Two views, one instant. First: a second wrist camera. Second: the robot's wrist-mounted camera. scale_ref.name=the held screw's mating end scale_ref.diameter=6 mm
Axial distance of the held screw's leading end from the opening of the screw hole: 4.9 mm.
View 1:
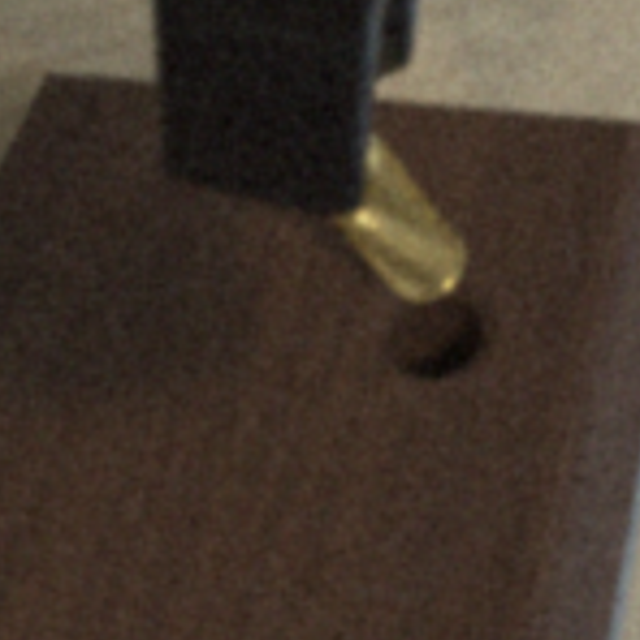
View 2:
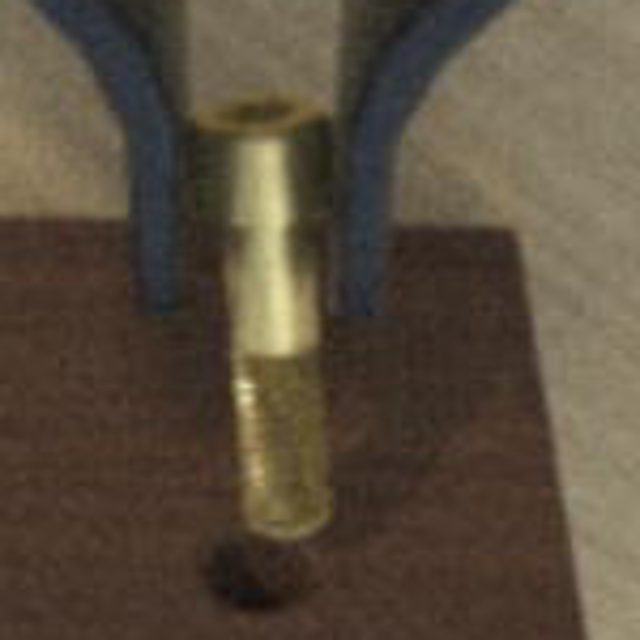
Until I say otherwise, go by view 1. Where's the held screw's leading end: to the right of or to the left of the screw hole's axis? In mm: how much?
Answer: 0.9 mm right
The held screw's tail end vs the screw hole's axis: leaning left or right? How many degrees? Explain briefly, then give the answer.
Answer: Tip at (429, 267)
10 mm back along its center line: (364, 190)
If it were straight, that would be at (408, 179)
The difference has a component of 45.1 px left
At about 14.71 px/mm, that's 45.1 / 14.71 = 3.1 mm
Its tail end leans asin(3.1 / 10) = 18° that way, so its tip points right
Answer: 18 degrees left
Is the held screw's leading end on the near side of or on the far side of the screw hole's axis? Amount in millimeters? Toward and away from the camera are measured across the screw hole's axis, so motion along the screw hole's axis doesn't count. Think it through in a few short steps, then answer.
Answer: View 1: tip at (429, 267), screw hole at (431, 326)
View 2: tip at (288, 515), screw hole at (261, 561)
Let g be the gap along the axis, d the offset away from view 1's camera, and s the offset to the right in view 1
s ≈ 0.9 mm
In view 1 it looks 4.2 mm out along the axis: 0.59 g + 0.81 d = 4.2
In view 2 it looks 1.8 mm across the axis (right is positive): 0.91 d + 0.42 s = 1.8
Solving: g = 5.0 mm, d = 1.6 mm
Answer: 1.6 mm to the far side
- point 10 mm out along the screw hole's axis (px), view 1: (410, 244)
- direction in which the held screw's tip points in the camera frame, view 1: [0.47, 0.59, 0.65]
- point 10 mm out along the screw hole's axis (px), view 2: (263, 461)
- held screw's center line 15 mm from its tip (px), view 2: (273, 316)
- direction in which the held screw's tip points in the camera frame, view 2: [0.06, 0.94, 0.35]
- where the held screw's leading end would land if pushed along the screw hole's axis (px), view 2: (286, 563)
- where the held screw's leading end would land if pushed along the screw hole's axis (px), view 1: (438, 307)
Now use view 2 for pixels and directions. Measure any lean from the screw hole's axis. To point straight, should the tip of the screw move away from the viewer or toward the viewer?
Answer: away
